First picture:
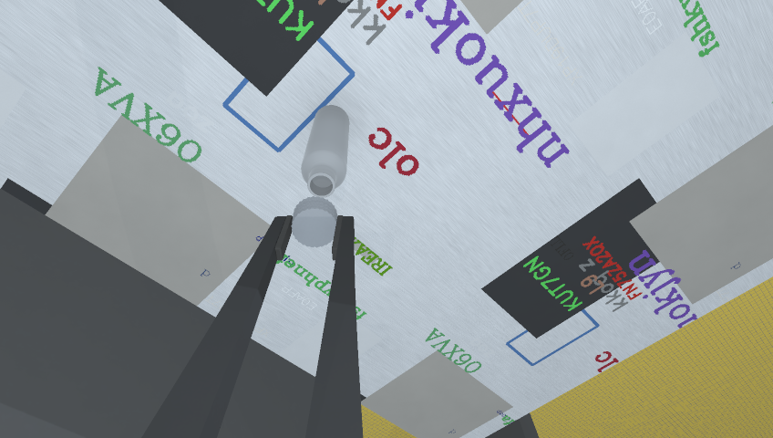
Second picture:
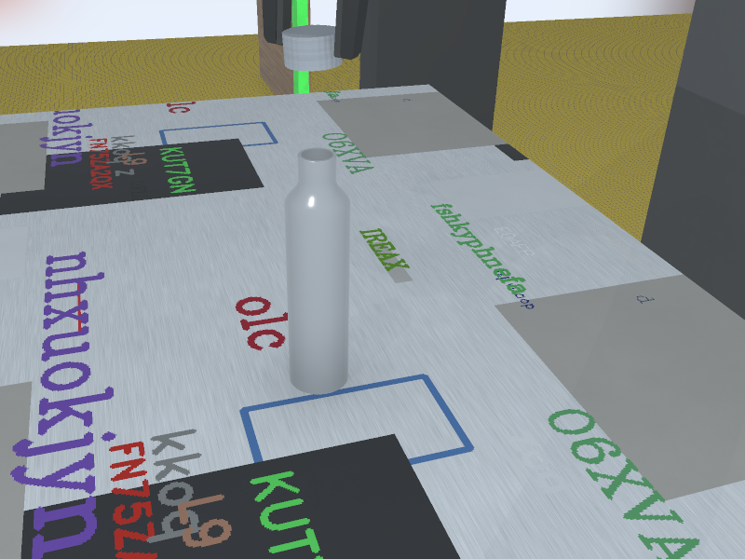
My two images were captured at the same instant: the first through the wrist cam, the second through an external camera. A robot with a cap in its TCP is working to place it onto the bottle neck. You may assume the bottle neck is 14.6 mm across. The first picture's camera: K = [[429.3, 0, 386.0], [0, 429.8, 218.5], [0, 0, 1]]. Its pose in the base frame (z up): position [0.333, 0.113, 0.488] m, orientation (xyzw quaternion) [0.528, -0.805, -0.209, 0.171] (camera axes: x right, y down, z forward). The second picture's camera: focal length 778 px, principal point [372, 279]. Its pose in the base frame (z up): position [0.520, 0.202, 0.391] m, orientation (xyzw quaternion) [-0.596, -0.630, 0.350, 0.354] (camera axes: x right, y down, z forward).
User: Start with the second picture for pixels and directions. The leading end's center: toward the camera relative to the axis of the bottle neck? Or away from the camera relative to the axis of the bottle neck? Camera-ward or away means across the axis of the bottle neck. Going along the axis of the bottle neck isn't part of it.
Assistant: toward
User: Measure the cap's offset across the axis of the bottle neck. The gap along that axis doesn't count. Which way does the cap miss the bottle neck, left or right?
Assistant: left
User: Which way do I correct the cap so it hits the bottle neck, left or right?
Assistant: right
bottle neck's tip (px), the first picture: [321, 185]
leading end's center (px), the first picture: [315, 215]
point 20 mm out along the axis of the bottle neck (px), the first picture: [318, 204]
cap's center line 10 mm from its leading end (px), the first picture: [314, 227]
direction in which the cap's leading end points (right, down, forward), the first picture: [-0.11, -0.50, 0.86]
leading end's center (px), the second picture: [313, 63]
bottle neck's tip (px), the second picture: [317, 154]
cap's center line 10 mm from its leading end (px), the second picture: [311, 34]
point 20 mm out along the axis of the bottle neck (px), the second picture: [316, 101]
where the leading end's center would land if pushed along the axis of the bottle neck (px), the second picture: [314, 155]
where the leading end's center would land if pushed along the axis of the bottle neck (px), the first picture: [321, 182]
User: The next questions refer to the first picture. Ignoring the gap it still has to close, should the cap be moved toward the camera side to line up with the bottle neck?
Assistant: No
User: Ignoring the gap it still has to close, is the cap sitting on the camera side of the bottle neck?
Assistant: Yes
